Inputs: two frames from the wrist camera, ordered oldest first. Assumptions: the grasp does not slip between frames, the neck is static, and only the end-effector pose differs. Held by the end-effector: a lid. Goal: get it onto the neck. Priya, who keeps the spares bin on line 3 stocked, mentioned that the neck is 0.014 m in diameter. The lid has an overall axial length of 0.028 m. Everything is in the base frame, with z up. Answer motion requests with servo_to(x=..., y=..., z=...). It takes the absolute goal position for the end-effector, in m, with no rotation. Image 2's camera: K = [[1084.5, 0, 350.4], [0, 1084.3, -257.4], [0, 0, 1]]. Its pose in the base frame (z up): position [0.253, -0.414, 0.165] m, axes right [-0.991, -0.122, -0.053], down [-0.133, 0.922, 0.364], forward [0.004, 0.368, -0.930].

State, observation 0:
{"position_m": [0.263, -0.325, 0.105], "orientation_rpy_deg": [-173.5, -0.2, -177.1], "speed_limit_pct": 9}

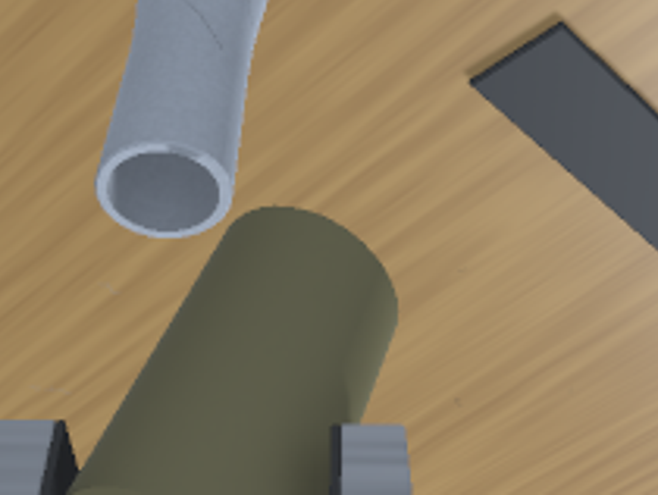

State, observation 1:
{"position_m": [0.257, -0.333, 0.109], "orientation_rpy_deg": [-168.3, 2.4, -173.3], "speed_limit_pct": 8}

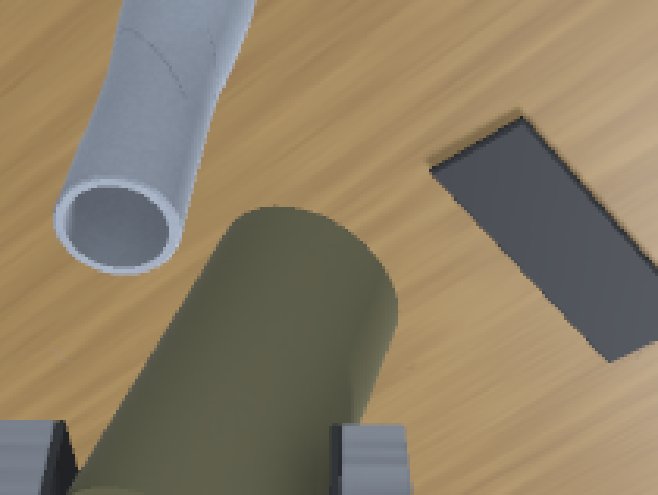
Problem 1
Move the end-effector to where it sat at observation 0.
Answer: servo_to(x=0.263, y=-0.325, z=0.105)

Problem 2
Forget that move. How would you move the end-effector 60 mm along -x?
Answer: servo_to(x=0.197, y=-0.333, z=0.109)
